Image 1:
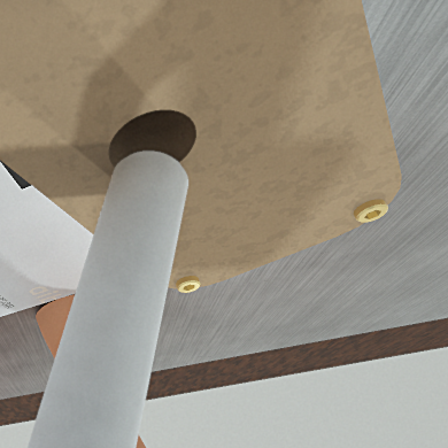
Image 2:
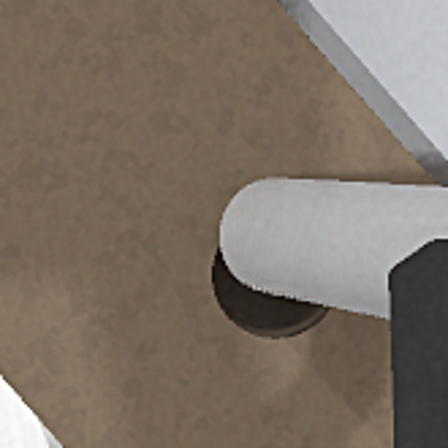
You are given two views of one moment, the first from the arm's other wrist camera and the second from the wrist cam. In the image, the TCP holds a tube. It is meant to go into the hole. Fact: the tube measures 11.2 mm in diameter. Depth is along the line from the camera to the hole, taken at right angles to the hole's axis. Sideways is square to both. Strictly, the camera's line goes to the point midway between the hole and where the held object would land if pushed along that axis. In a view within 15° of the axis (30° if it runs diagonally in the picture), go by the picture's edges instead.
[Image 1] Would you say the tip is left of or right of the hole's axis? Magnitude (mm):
left, 1 mm
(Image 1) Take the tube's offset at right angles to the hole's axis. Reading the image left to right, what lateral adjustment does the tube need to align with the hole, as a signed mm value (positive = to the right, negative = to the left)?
+1 mm
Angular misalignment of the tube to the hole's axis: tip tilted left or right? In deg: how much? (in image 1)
right, 21°
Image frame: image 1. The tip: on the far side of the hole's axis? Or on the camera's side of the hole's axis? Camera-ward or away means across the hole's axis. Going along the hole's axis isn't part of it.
far side
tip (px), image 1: (150, 176)
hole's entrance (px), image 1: (151, 145)
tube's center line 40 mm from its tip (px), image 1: (84, 433)
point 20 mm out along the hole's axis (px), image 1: (186, 256)
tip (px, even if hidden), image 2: (270, 234)
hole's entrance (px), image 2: (275, 275)
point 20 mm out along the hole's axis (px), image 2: (269, 302)
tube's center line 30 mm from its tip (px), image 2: (395, 251)
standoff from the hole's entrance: 2 mm
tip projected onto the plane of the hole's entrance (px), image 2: (271, 232)
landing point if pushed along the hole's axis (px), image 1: (147, 166)
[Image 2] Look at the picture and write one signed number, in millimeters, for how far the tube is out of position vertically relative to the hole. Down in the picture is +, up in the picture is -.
-4 mm
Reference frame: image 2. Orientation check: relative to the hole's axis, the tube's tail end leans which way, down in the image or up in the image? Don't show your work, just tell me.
up
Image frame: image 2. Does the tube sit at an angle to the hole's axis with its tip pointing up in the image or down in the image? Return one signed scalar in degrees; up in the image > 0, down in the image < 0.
-2
